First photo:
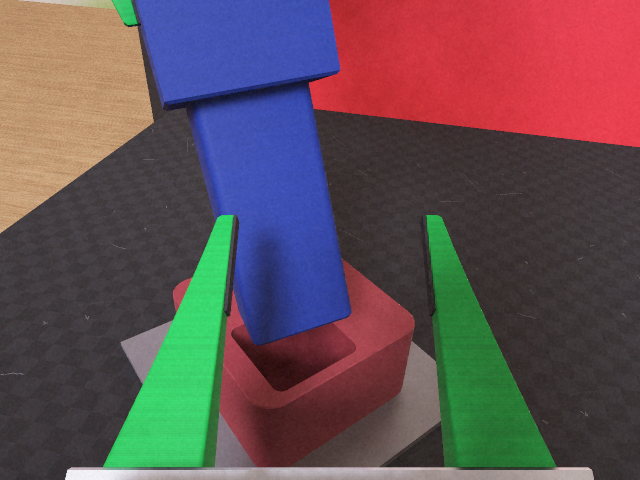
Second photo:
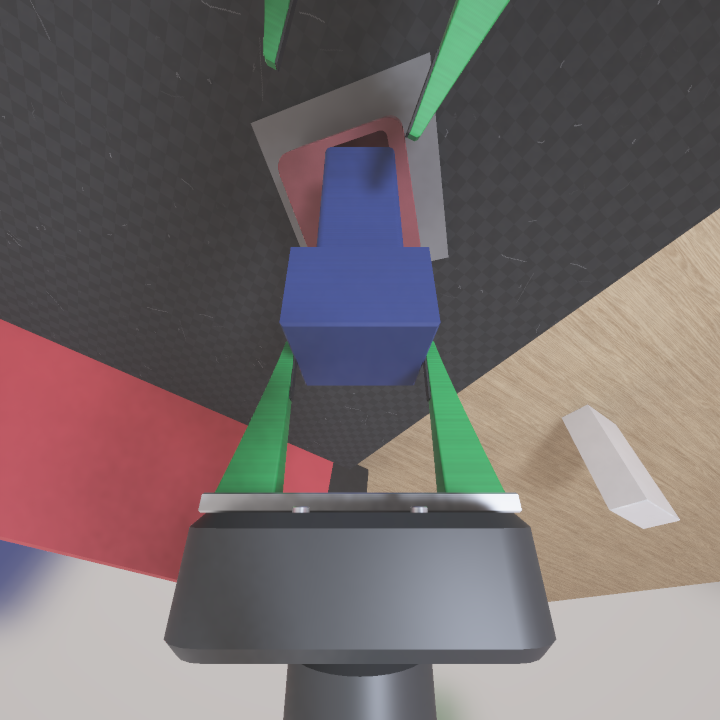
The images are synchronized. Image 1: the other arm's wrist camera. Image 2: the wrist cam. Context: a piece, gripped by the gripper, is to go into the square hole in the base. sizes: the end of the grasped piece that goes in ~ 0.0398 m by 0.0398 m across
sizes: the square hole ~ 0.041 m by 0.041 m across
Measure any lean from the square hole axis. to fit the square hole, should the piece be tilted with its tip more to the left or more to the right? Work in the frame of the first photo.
left
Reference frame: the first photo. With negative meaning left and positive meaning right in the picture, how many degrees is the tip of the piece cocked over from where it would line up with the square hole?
12°
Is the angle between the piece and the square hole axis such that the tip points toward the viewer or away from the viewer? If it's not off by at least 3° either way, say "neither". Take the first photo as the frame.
Toward
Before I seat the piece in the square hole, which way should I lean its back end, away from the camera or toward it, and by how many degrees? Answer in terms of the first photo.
Toward the camera, by 19 degrees.
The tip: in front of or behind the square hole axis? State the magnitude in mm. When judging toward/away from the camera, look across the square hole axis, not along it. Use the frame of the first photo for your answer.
0.0 mm
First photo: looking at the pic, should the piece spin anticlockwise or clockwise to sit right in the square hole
anticlockwise
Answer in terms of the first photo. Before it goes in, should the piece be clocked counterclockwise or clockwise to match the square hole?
counterclockwise
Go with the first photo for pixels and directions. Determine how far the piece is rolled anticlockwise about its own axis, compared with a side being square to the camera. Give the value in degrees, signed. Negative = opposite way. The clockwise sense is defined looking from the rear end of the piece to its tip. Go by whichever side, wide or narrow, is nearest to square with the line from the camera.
10
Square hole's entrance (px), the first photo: (293, 340)
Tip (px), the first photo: (293, 314)
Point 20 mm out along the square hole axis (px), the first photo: (293, 305)
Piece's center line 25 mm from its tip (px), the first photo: (280, 257)
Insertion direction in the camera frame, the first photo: [-0.04, 0.81, 0.58]
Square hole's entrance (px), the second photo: (362, 176)
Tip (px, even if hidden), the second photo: (359, 181)
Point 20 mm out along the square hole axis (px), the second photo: (359, 182)
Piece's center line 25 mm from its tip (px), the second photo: (359, 207)
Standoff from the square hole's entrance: 15.1 mm
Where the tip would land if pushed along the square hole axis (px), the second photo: (362, 176)
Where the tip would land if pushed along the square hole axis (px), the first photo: (293, 340)
